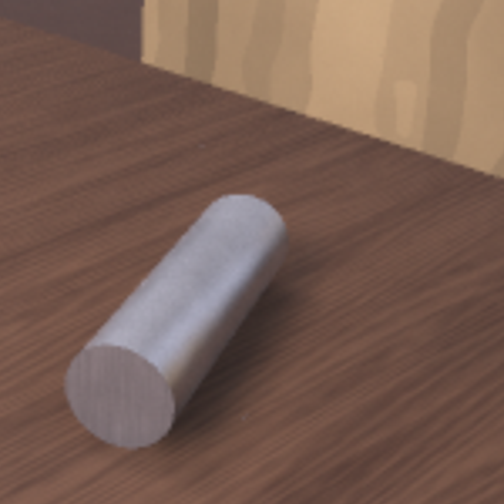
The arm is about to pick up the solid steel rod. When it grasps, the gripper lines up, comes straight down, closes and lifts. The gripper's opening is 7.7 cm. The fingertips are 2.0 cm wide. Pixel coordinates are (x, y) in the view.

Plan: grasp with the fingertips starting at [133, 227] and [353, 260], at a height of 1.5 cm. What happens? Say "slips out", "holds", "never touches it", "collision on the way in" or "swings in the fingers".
swings in the fingers
